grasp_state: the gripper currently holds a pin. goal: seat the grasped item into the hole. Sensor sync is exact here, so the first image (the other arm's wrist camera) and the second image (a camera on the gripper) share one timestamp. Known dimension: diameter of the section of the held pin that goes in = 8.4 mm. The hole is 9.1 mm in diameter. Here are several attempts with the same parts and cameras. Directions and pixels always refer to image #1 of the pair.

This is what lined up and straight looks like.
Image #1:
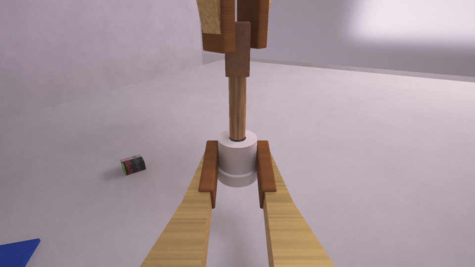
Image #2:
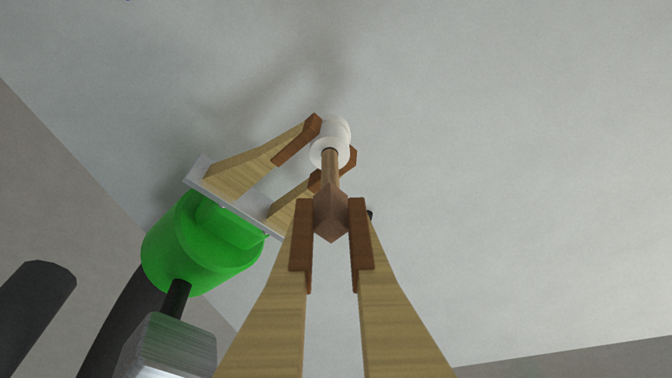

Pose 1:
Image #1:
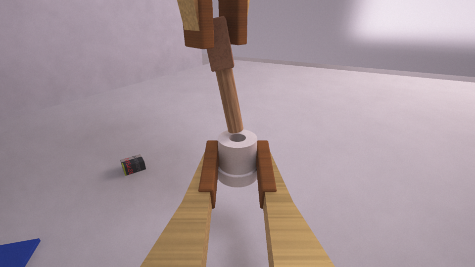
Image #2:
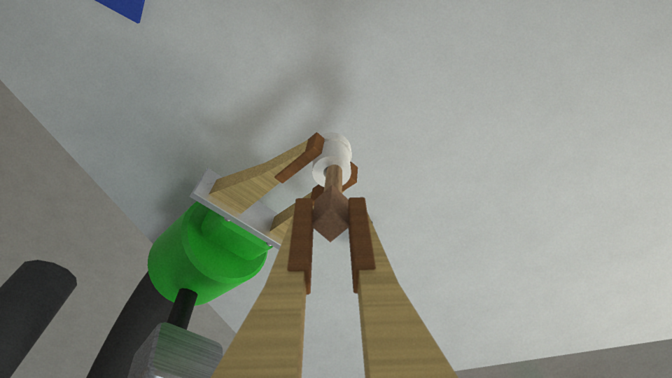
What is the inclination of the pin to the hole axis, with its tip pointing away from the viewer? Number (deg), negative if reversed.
-7

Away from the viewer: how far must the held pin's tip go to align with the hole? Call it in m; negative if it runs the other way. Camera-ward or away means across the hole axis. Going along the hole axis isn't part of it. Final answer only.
-0.0029
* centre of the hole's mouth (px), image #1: (237, 137)

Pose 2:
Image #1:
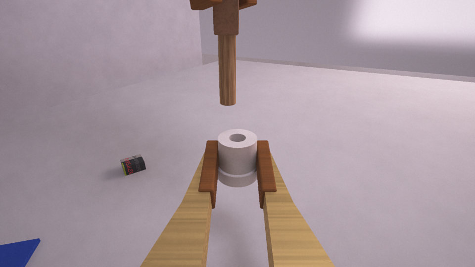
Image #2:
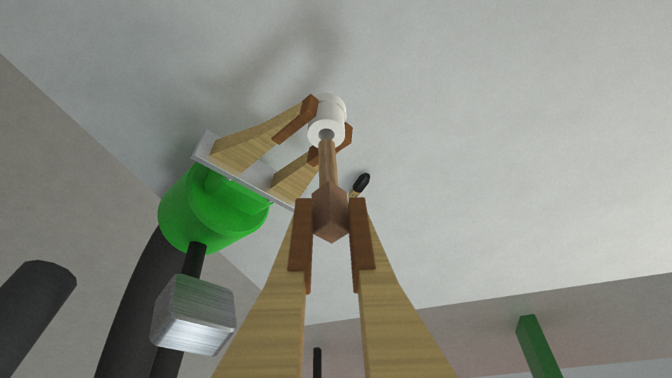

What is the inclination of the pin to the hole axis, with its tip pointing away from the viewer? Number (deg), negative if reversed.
-2

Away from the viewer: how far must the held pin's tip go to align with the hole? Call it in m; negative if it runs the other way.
-0.0054
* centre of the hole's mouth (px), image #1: (237, 137)
